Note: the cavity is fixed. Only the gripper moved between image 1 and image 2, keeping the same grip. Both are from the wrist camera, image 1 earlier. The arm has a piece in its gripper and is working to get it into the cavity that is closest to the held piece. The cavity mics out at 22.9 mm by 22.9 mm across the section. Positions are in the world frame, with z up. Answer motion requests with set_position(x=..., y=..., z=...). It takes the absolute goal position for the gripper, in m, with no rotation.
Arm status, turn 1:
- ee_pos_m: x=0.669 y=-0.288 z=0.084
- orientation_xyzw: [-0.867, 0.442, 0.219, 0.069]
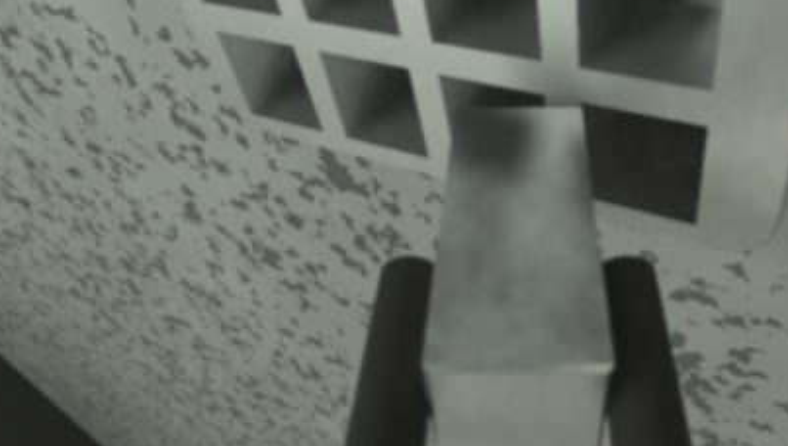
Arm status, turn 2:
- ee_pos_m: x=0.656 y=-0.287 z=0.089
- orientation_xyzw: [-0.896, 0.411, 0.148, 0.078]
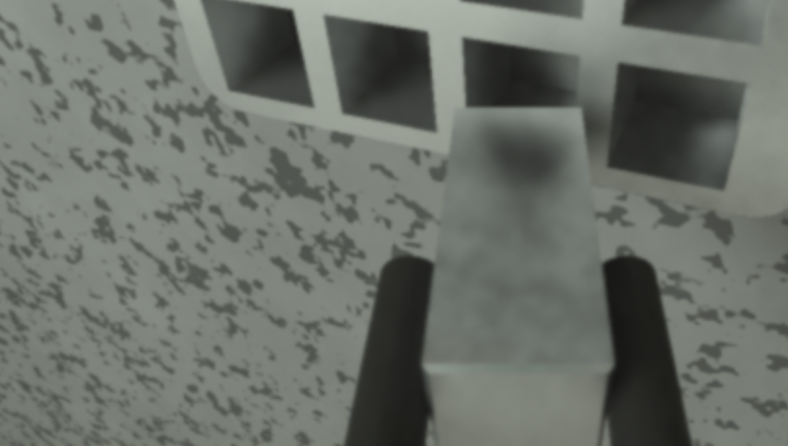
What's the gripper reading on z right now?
0.089 m

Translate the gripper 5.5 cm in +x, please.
set_position(x=0.711, y=-0.287, z=0.089)

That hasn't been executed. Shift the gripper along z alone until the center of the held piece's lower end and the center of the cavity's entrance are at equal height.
set_position(x=0.656, y=-0.287, z=0.078)

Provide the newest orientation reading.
[-0.896, 0.411, 0.148, 0.078]
